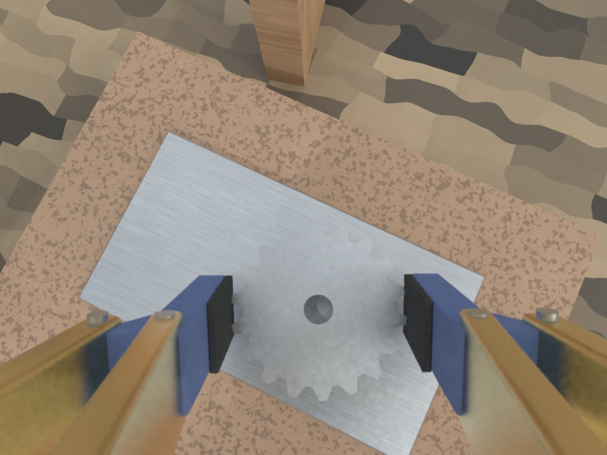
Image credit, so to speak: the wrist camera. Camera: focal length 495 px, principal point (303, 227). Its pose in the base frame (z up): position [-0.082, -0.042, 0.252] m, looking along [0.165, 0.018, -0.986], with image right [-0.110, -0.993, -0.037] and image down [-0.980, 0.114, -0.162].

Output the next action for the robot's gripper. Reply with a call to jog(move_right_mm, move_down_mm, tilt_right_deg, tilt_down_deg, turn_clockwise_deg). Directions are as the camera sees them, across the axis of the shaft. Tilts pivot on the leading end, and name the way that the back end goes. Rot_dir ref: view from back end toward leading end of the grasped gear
jog(3.9, -1.5, -1, -1, 0)

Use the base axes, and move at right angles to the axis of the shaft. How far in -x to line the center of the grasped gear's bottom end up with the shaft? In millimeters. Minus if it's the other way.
-1

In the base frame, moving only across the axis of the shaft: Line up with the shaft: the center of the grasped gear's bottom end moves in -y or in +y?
-y

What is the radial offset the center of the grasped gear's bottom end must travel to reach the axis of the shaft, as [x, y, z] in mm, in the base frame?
[1.1, -4.0, 0.0]

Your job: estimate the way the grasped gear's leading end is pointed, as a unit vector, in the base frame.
[0.01, 0.01, -1.00]
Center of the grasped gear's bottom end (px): (318, 309)
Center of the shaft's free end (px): (329, 304)
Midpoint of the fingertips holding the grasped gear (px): (318, 304)
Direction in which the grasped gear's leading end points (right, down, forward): [0.02, 0.15, 0.99]
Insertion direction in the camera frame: [0.04, 0.16, 0.99]

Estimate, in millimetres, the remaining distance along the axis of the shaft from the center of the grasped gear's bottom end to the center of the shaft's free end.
Hard to tell from nearly end-on: about 2 to 20 mm. A look from the side would help.
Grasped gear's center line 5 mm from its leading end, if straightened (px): (318, 309)
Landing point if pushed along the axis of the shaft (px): (318, 309)
